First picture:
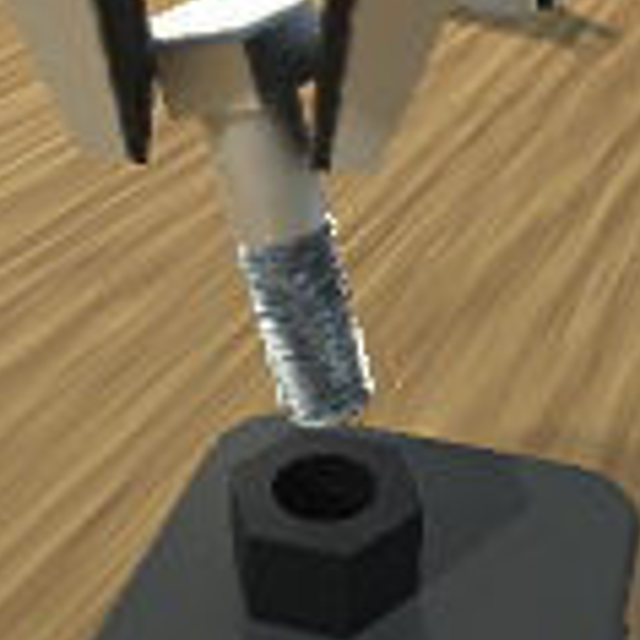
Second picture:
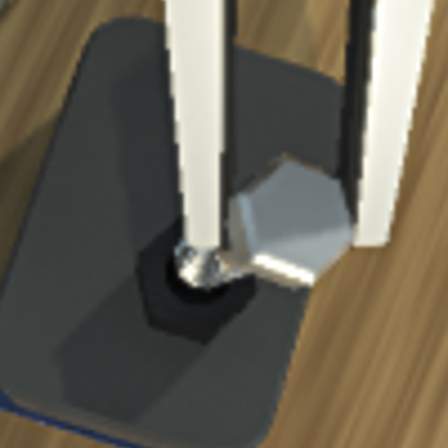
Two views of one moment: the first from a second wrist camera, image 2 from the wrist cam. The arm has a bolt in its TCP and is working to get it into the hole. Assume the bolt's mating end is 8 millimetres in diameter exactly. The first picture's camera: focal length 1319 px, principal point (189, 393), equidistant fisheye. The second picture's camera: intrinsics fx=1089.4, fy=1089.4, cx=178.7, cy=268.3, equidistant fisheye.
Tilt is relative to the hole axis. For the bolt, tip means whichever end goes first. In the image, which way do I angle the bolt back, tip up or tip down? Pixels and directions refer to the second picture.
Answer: Tip down
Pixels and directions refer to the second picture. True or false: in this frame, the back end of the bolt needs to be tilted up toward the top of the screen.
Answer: True
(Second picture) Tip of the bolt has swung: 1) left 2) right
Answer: 1
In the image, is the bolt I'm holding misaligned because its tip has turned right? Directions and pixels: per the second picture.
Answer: No
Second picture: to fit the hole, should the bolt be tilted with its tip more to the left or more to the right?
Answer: right
